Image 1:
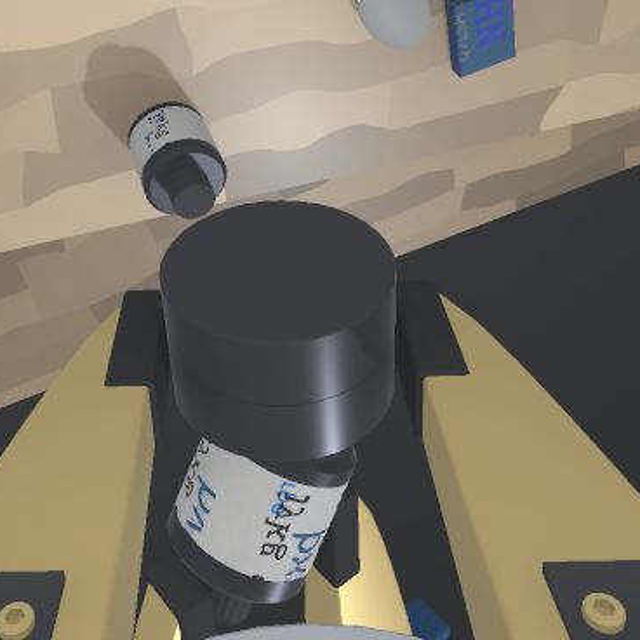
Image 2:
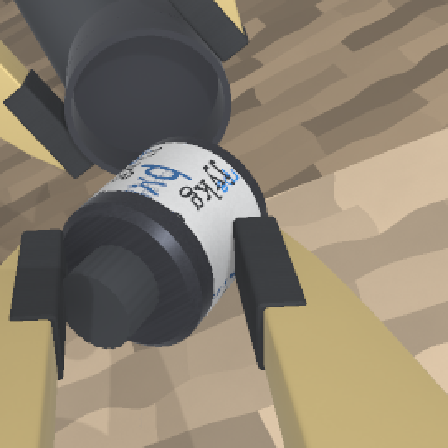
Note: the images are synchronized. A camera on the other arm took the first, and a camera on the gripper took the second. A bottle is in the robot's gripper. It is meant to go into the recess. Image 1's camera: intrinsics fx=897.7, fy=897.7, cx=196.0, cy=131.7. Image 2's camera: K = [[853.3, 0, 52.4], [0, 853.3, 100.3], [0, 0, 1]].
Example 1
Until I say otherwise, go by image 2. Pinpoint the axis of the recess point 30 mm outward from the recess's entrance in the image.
(154, 158)
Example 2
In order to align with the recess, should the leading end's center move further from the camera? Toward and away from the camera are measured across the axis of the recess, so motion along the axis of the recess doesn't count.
no
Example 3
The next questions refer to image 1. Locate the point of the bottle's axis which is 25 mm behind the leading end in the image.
(252, 509)
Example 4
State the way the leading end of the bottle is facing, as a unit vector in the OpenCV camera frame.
[0.36, -0.92, -0.13]
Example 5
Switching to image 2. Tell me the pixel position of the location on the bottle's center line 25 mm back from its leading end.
(152, 249)
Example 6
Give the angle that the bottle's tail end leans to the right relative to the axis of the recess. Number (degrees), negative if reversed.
-32
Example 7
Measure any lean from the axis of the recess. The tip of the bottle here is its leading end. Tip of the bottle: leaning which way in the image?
Right
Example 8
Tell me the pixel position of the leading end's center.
(202, 198)
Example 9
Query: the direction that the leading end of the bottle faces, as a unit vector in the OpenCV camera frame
[0.58, -0.38, 0.72]
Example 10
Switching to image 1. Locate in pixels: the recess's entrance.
(282, 375)
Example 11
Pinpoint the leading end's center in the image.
(290, 420)
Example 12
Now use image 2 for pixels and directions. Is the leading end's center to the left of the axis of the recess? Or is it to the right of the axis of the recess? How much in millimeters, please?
10 mm right
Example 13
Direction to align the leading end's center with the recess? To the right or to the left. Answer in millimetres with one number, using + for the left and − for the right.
10
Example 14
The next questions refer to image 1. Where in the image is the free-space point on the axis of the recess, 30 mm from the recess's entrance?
(288, 475)
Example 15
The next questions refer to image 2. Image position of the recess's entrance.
(147, 107)
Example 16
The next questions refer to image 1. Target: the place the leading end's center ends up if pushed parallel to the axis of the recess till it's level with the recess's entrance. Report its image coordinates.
(285, 323)
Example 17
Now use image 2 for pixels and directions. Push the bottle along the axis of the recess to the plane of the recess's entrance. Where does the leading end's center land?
(190, 143)
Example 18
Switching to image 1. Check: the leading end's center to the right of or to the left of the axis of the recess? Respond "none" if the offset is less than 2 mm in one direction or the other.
none
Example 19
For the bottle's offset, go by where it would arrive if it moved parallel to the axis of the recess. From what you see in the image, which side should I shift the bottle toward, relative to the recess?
The left
